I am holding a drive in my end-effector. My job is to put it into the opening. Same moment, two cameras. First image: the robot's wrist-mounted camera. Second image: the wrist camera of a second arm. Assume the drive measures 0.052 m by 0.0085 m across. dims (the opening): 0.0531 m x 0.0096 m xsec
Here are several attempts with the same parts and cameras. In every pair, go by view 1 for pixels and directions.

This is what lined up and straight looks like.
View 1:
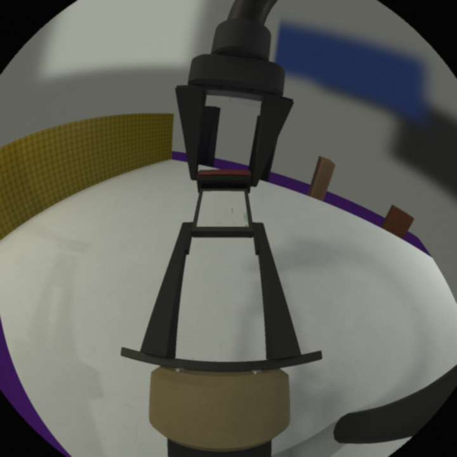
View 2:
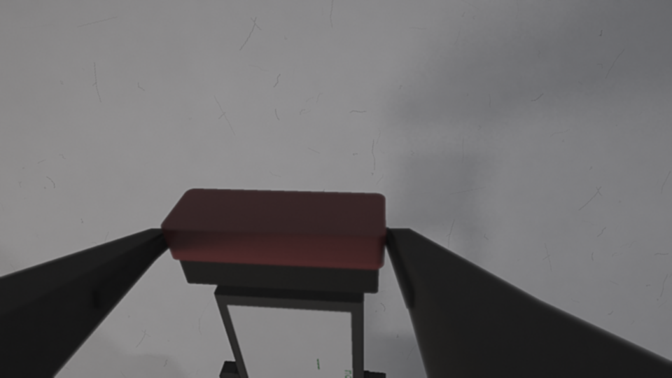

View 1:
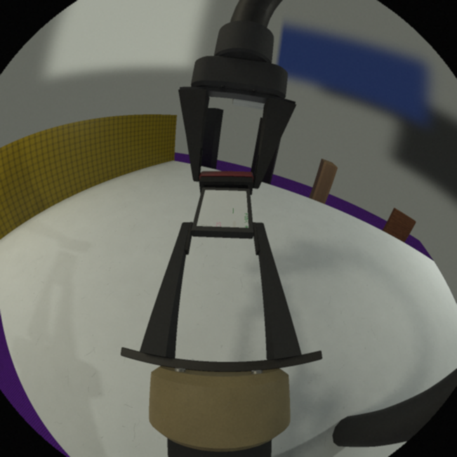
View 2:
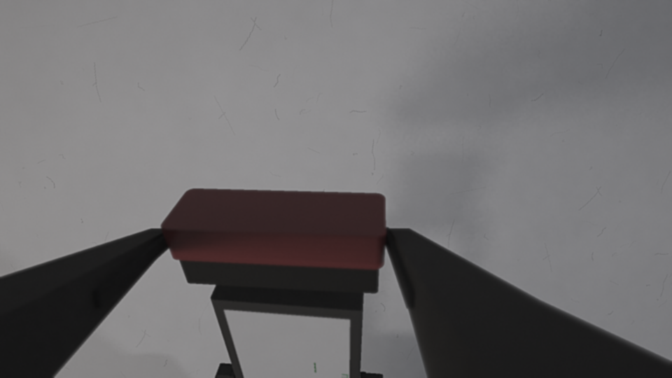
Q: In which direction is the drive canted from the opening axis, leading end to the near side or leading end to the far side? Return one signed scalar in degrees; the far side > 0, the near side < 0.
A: -2
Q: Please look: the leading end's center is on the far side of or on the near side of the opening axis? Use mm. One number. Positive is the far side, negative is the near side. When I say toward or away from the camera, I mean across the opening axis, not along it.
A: -3
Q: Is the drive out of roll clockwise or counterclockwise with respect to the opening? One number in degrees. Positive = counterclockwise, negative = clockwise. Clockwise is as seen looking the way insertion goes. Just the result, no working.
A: 0
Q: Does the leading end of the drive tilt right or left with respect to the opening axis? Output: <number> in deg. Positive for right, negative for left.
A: 1
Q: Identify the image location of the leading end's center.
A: x=225, y=191
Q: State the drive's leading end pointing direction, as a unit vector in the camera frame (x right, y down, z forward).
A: [0.04, -0.75, 0.66]
